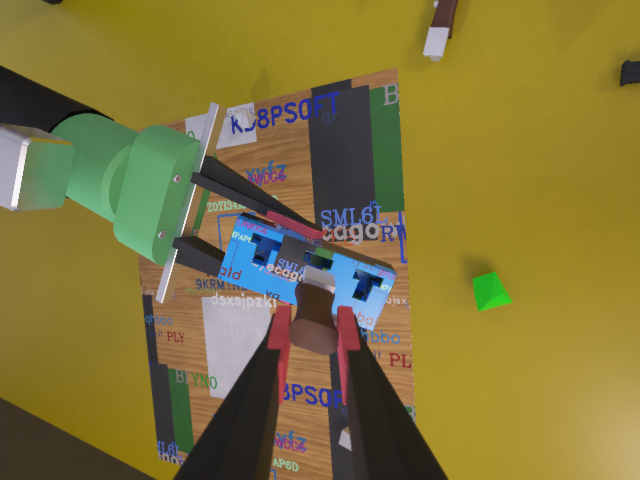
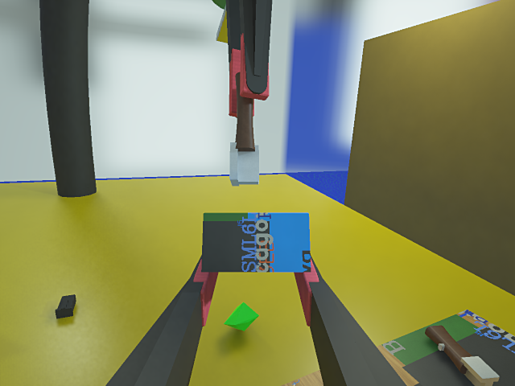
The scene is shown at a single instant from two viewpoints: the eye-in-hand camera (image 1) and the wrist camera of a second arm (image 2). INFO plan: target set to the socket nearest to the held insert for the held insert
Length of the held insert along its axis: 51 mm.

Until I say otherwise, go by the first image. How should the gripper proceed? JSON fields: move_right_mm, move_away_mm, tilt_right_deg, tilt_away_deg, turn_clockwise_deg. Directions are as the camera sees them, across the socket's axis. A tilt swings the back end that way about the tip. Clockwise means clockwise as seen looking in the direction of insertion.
{"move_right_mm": -0.3, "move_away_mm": 0.3, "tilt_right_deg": 0, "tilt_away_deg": 0, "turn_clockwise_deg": 0}
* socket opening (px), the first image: [314, 269]
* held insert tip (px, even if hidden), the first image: [314, 282]
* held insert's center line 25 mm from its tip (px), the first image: [314, 304]
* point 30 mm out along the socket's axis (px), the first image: [314, 291]
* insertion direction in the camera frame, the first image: [0.00, -0.25, 0.97]
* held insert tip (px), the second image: [244, 183]
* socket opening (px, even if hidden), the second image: [245, 226]
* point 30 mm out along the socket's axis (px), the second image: [245, 162]
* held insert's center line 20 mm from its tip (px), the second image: [245, 141]
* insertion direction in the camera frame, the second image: [0.00, 0.98, -0.19]
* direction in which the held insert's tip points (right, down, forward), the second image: [0.00, 0.98, -0.19]
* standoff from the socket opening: 20.0 mm
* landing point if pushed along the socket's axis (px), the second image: [244, 226]
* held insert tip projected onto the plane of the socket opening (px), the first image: [315, 268]
